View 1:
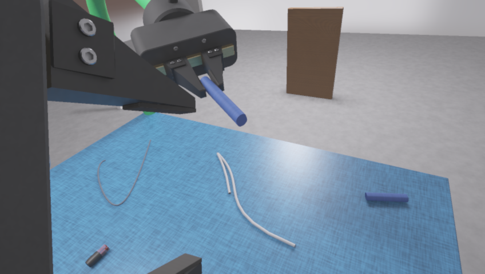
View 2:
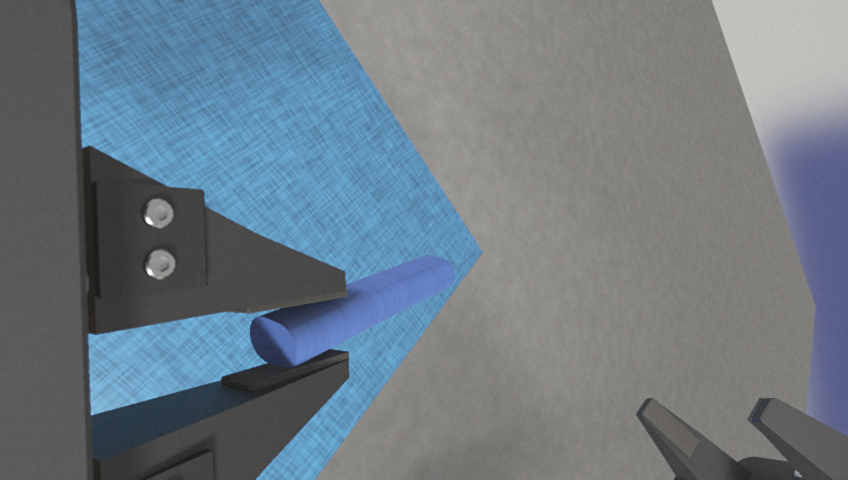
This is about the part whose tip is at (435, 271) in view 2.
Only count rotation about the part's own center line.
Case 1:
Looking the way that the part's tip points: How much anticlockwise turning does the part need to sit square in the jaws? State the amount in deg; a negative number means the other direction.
13
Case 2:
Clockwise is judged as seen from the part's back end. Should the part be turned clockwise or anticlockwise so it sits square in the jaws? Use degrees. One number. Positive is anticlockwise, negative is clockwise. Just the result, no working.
13
